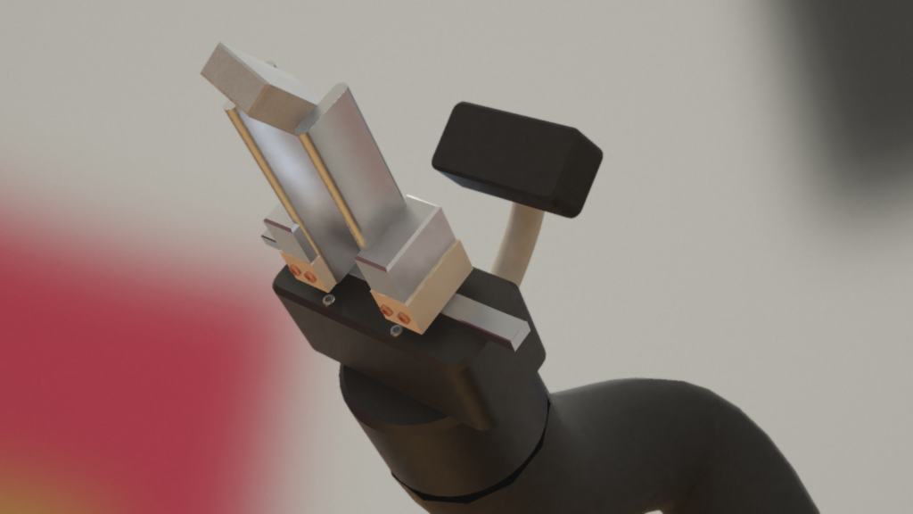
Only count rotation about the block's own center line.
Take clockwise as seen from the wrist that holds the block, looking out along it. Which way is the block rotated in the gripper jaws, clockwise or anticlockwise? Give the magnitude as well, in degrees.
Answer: Anticlockwise, 17 degrees
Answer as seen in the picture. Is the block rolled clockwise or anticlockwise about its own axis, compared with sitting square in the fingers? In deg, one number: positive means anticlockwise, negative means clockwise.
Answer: -17
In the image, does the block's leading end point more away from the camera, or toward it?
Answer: Toward
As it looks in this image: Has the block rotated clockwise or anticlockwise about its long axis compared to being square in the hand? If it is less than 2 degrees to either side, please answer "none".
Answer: Clockwise
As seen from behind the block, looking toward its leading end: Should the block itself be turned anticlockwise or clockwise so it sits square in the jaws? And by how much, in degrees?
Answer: Clockwise, 17 degrees
